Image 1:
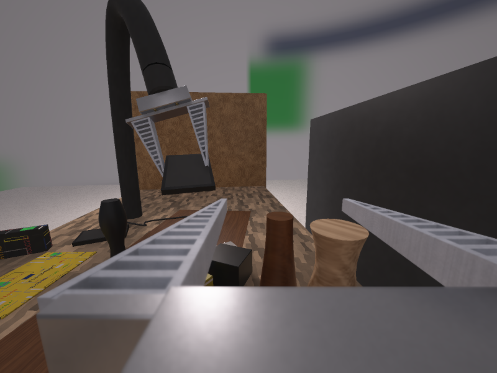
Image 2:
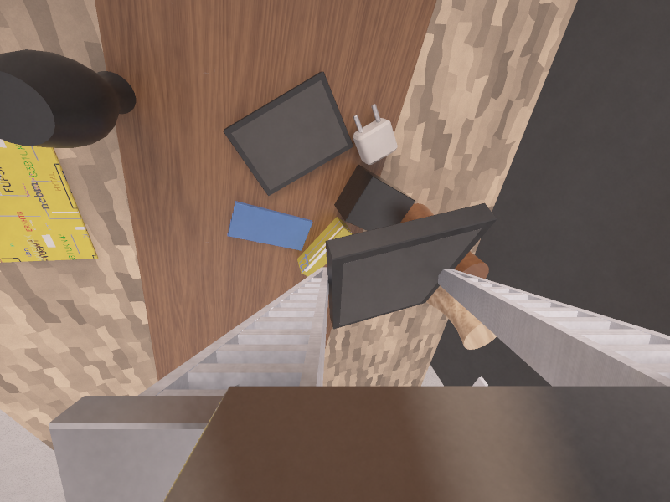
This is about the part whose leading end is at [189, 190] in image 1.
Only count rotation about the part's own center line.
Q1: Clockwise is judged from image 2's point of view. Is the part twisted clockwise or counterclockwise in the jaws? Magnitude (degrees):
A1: 15.9° counterclockwise
